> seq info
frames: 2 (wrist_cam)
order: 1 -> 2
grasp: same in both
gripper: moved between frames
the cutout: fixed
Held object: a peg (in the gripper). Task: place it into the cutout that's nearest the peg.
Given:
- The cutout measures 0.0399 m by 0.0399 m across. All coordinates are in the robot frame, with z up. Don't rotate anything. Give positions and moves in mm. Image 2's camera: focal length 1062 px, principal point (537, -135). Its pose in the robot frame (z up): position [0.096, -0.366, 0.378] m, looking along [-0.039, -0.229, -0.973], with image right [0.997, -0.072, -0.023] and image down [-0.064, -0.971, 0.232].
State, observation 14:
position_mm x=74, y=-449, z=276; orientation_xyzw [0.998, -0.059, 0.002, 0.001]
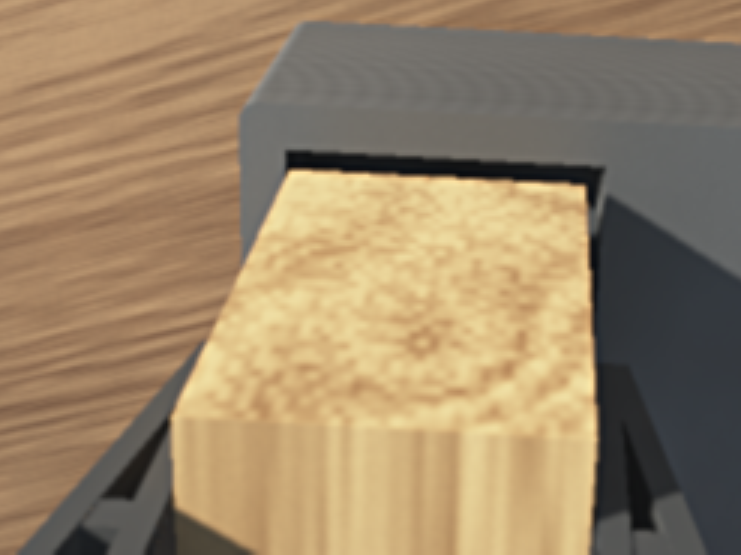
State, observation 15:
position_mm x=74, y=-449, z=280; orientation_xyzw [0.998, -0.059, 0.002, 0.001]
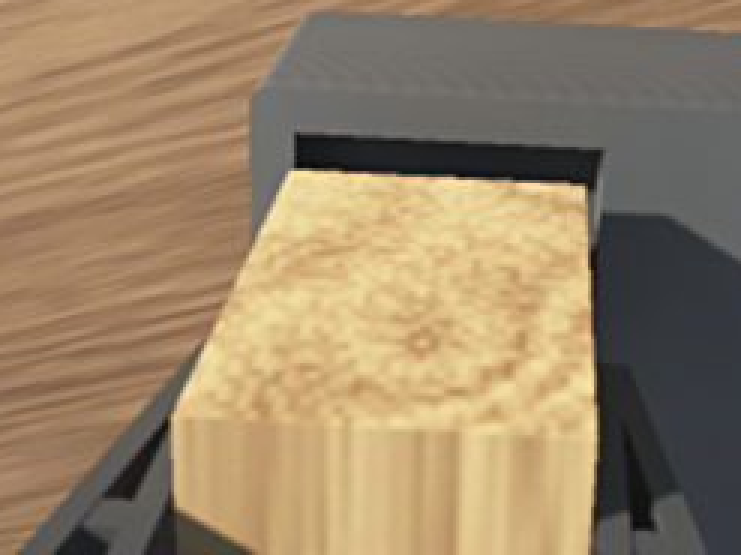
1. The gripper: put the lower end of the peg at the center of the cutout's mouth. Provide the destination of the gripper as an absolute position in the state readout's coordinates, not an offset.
x=75, y=-449, z=274
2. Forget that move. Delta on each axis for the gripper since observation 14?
x=0, y=0, z=4
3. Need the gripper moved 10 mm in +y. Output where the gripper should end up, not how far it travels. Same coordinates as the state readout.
x=74, y=-439, z=280
